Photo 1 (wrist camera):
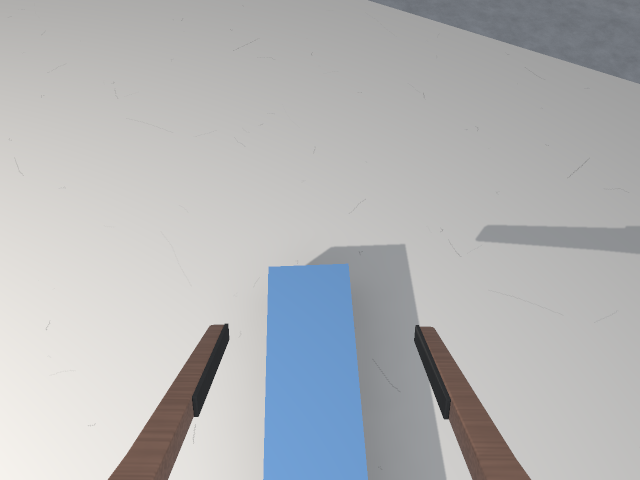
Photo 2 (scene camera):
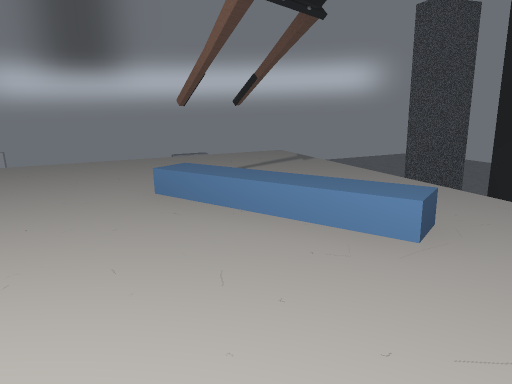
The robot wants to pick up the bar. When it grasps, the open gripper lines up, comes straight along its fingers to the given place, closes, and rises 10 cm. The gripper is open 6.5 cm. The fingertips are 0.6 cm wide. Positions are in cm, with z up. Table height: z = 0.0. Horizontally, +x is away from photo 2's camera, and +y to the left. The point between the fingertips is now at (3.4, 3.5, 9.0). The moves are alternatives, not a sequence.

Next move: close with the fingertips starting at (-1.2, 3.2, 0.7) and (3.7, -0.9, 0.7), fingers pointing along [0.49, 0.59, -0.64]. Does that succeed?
Yes.

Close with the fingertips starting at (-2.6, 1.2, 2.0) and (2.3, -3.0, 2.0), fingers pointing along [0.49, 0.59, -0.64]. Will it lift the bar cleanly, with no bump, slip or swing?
Yes.

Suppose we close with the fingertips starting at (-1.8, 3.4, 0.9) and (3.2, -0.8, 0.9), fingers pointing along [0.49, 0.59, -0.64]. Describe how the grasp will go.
It's held firmly, and lifts cleanly.

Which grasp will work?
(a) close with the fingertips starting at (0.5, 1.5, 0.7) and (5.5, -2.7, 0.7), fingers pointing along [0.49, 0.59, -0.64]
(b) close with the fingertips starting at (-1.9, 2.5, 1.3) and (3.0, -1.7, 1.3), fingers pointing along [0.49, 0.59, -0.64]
(b)

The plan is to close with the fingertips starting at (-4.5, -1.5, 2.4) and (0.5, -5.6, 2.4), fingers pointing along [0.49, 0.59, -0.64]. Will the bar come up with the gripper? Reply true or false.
true

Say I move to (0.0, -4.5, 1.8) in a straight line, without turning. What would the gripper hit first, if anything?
The bar
